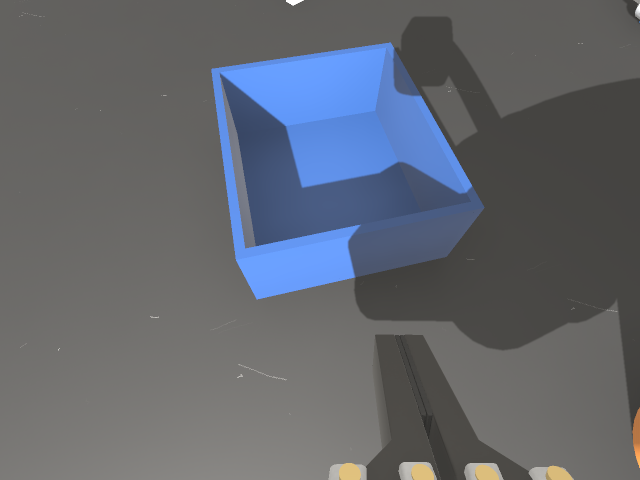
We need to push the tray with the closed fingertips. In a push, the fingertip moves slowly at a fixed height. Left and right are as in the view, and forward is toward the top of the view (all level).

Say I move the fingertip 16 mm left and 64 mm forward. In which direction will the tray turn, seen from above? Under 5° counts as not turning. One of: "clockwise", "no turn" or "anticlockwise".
no turn

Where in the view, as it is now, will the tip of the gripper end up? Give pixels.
(347, 207)

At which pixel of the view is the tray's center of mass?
(328, 169)

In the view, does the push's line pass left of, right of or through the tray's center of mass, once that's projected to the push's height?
Through it

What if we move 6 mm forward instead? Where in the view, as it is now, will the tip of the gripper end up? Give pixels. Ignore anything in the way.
(395, 338)

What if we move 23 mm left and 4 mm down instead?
(333, 355)
